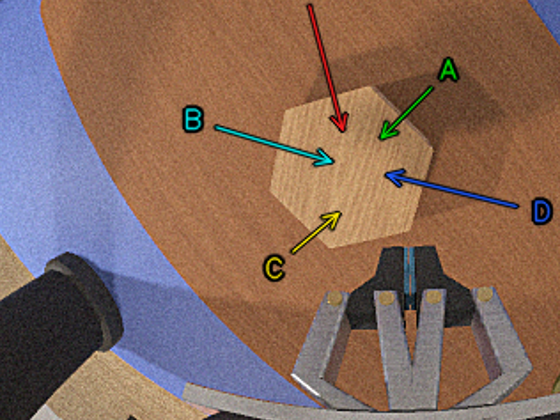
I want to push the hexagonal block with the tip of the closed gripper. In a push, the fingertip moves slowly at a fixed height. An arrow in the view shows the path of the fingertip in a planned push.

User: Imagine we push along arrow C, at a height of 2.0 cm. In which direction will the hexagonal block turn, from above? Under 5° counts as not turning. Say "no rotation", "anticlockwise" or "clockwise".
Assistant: anticlockwise
